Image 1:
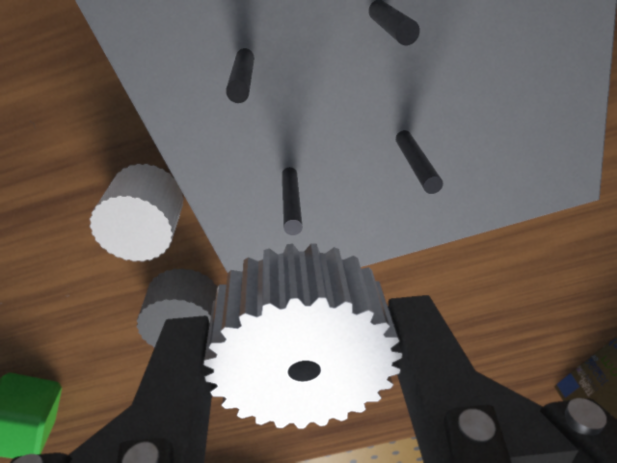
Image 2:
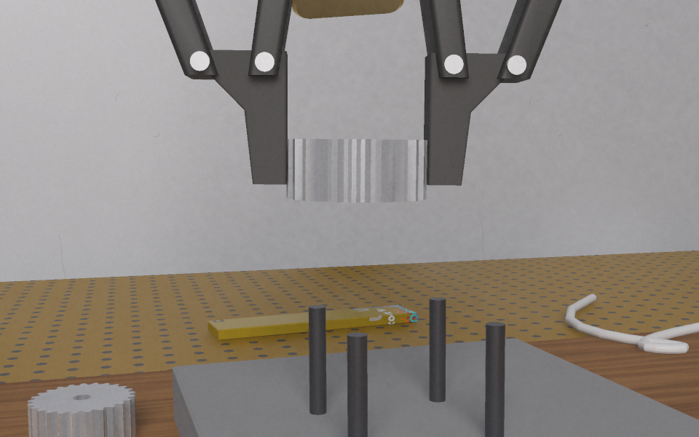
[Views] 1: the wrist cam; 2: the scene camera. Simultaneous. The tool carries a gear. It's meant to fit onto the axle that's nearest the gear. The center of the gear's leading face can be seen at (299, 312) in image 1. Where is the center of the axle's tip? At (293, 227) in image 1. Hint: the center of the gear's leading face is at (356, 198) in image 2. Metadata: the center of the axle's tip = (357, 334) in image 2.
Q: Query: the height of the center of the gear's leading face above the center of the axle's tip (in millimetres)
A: 34.1
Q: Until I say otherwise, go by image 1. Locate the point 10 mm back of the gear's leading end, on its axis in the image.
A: (302, 351)
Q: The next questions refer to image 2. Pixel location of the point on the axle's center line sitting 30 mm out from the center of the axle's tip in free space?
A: (356, 215)
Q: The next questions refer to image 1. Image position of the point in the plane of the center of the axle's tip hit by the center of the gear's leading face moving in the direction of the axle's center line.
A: (293, 221)
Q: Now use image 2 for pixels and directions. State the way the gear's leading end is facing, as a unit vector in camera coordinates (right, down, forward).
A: [-0.01, 1.00, 0.09]
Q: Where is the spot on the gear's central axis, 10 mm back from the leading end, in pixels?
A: (356, 157)
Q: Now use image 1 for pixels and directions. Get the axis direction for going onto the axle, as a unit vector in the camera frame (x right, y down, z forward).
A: [-0.06, -0.57, 0.82]
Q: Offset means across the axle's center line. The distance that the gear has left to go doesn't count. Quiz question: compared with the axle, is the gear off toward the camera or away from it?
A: Toward it
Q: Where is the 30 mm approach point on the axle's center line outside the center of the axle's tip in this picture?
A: (298, 305)
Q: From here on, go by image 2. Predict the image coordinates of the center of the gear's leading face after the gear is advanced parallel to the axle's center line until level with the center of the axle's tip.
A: (357, 332)
